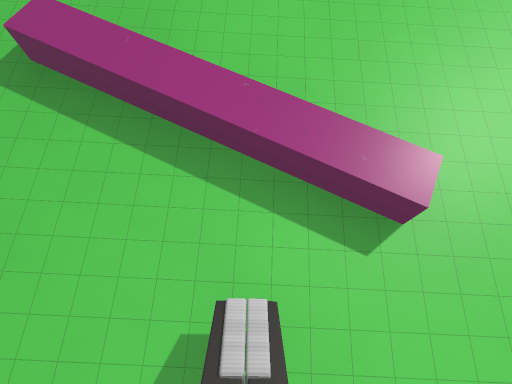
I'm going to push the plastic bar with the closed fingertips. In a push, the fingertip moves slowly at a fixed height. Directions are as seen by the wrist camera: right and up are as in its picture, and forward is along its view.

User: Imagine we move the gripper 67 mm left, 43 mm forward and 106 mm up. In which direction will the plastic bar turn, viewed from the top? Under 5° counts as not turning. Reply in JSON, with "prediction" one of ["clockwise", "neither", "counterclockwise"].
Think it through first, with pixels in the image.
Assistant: The push goes from (246, 312) to (106, 52).
In the image, it goes mostly up.
The center of mass is at (208, 101).
The push's line passes left of the center of mass.
Pushing up, left of the center of mass, turns it clockwise.
Answer: {"prediction": "clockwise"}
